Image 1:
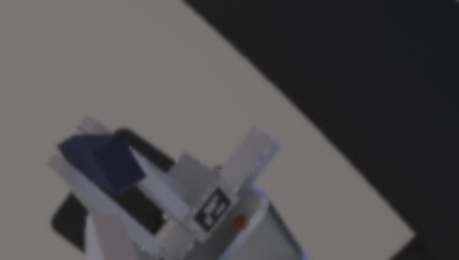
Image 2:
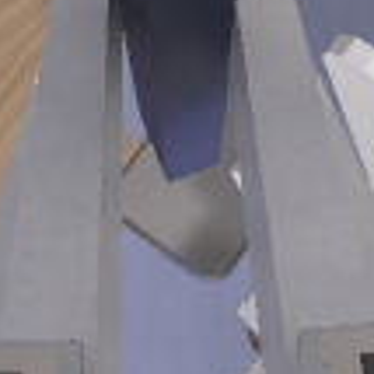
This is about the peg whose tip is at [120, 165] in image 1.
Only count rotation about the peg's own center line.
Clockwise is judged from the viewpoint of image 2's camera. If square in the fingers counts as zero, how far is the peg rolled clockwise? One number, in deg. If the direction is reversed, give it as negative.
-19

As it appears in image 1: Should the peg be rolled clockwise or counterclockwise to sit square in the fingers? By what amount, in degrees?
19 degrees counterclockwise

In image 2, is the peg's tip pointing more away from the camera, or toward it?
away
